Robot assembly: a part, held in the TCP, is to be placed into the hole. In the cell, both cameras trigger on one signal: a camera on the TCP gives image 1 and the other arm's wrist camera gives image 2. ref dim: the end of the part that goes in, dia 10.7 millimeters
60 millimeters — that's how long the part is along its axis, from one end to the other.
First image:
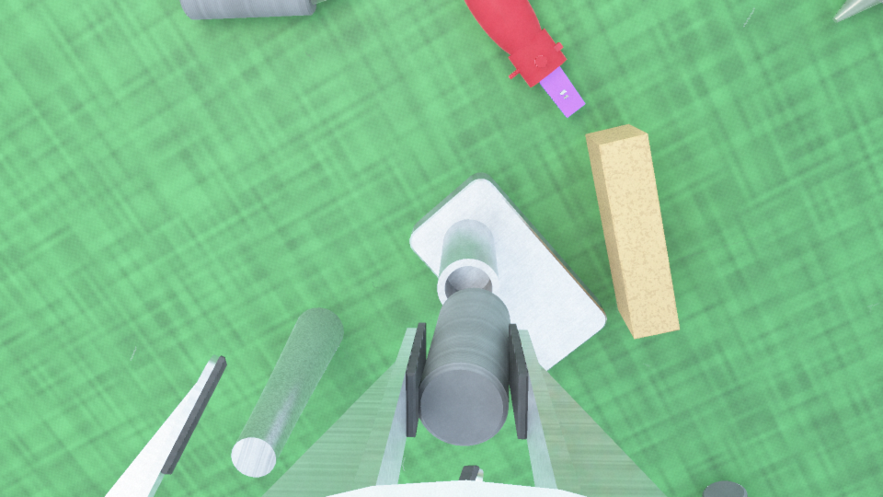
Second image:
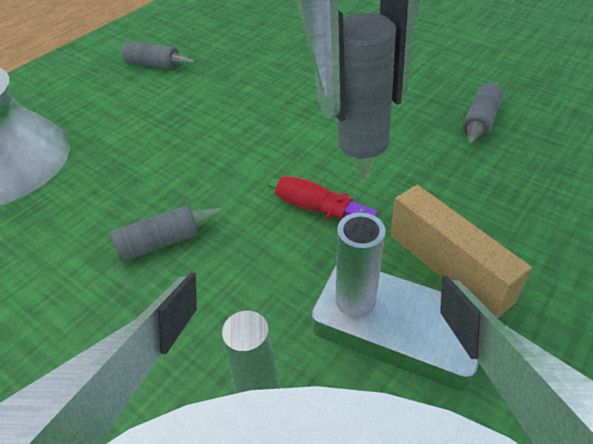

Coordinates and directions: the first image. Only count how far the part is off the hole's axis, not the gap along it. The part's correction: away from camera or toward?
Away from the camera.

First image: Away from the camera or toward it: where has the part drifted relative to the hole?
Toward it

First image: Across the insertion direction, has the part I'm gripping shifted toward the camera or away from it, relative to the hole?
It has shifted toward the camera.

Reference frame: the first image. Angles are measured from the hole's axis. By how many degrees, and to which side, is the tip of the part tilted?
4° to the right

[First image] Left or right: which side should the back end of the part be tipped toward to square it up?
Right

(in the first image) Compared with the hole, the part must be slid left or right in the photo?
Left

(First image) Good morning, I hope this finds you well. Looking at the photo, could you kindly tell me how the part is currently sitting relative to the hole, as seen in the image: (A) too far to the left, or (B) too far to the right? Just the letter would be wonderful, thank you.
B

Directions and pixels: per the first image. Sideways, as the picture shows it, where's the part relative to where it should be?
Too far right
